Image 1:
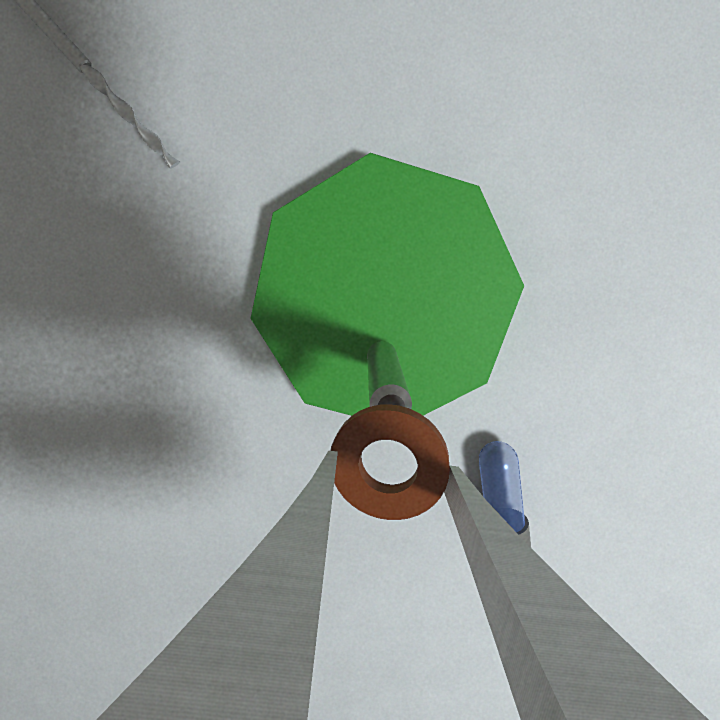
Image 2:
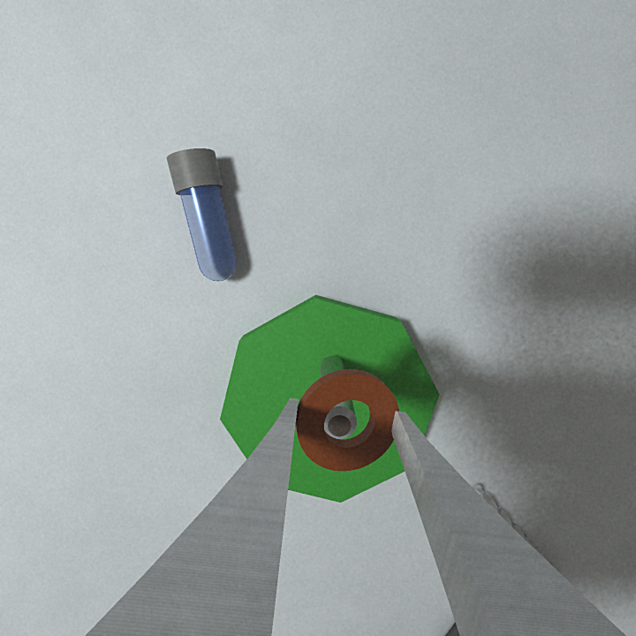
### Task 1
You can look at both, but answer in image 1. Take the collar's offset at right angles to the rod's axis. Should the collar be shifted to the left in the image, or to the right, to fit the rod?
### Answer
It should be shifted to the right.
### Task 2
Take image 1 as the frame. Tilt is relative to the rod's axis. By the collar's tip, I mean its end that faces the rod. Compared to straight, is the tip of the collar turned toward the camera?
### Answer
No
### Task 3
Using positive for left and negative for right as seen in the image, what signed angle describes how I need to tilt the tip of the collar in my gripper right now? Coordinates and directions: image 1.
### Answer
9.7°
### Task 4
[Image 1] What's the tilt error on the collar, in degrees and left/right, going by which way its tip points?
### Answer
9.7° right
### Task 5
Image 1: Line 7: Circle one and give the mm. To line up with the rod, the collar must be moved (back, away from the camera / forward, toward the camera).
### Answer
Forward, toward the camera, 8.5 mm
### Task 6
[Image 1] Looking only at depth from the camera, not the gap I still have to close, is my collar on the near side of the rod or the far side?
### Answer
It's on the far side.
